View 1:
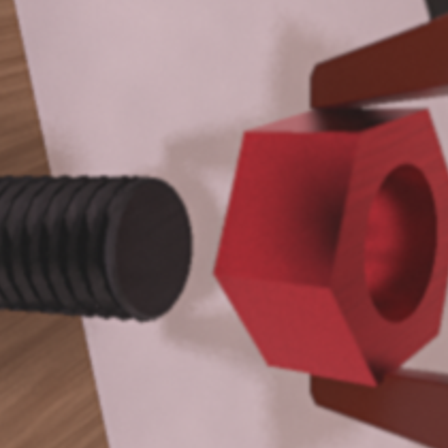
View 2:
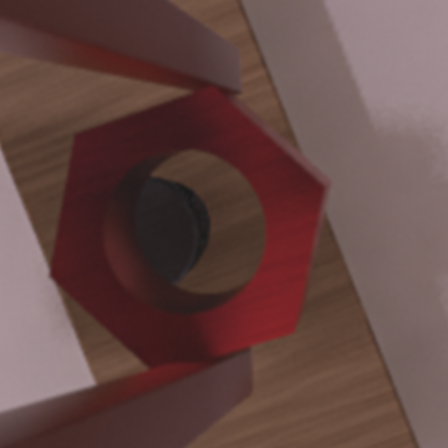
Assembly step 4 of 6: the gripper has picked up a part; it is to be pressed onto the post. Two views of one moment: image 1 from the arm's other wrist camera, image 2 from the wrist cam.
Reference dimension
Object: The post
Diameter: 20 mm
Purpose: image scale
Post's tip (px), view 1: [156, 249]
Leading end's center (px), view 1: [293, 233]
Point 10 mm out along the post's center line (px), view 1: [221, 251]
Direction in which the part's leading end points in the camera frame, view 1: [-0.84, -0.08, 0.54]
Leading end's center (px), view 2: [206, 221]
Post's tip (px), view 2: [136, 237]
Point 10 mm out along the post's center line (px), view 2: [128, 240]
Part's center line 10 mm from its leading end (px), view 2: [193, 227]
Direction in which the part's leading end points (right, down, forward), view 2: [0.15, -0.08, 0.99]
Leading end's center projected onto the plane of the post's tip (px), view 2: [210, 218]
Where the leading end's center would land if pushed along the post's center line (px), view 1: [203, 230]
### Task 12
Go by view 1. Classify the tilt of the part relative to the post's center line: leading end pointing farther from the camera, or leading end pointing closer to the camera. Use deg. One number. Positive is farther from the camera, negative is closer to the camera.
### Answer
7
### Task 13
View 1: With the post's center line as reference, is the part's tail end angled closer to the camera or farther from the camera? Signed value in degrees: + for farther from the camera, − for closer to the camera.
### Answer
-7
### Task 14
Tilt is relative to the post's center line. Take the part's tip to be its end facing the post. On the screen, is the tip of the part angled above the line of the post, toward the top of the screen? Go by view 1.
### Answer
Yes
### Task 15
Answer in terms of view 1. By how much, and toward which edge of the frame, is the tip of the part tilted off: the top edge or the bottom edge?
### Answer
3° toward the top edge
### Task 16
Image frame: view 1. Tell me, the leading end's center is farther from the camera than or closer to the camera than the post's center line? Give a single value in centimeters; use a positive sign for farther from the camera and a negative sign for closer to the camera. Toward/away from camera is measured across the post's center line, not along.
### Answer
1.17
